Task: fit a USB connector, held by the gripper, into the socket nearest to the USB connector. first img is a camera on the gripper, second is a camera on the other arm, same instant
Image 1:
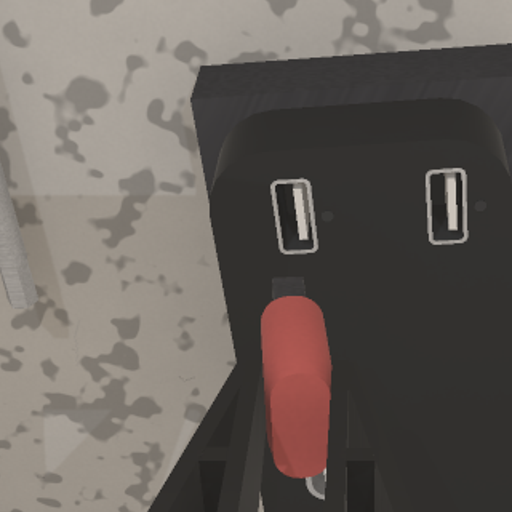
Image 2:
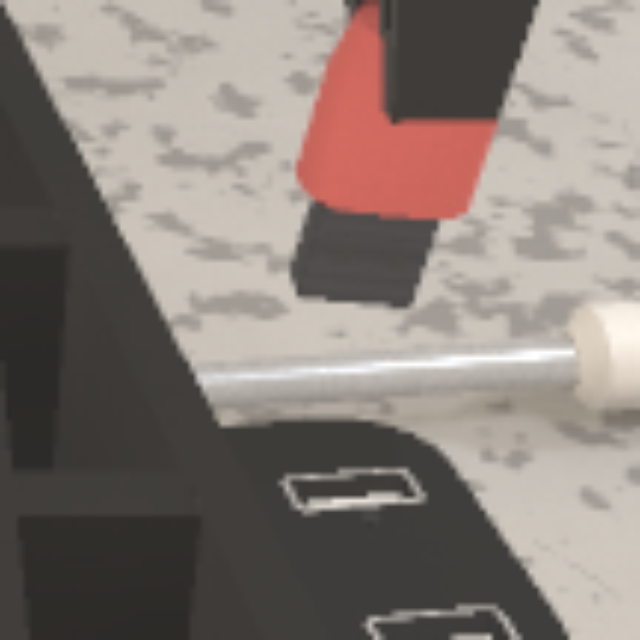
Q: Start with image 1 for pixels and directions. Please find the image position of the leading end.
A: (289, 313)
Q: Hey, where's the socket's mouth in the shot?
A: (294, 217)
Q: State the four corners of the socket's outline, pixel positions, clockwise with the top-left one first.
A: (274, 184), (306, 182), (314, 249), (283, 251)
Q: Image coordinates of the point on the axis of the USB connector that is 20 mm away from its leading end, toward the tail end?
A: (296, 381)
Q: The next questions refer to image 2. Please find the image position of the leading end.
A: (349, 291)
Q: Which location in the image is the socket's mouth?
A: (352, 489)
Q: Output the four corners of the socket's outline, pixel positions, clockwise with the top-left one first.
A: (286, 481), (401, 471), (419, 498), (302, 508)
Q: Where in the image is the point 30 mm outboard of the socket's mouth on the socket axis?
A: (378, 233)
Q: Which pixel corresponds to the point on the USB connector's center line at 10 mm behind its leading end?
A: (375, 209)
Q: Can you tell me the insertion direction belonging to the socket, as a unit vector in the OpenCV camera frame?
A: [-0.02, 0.93, 0.37]
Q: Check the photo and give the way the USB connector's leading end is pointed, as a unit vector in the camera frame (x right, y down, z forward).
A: [-0.18, 0.88, 0.45]
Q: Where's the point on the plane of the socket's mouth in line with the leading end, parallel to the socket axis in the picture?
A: (329, 492)
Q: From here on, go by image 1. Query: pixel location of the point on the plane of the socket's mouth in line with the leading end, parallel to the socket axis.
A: (297, 230)
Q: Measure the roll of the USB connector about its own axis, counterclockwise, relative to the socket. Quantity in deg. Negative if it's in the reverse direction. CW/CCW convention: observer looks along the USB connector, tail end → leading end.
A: -4
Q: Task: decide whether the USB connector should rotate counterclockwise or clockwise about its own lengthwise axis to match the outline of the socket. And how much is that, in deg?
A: 4° counterclockwise
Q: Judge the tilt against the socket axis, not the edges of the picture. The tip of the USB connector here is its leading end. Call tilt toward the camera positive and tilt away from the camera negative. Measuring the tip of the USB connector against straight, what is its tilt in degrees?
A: -9°
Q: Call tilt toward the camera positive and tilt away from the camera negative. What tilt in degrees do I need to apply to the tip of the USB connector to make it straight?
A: +9°
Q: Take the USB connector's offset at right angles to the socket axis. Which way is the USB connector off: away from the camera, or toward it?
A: away
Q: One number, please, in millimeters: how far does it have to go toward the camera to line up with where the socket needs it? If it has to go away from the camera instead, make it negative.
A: +2.5 mm
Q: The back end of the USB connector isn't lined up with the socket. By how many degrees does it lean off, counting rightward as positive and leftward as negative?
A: +5°
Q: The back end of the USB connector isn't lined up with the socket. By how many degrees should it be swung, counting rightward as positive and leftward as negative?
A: -5°
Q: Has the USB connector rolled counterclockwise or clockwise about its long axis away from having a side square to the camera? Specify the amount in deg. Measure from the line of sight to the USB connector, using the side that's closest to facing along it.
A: 3° clockwise
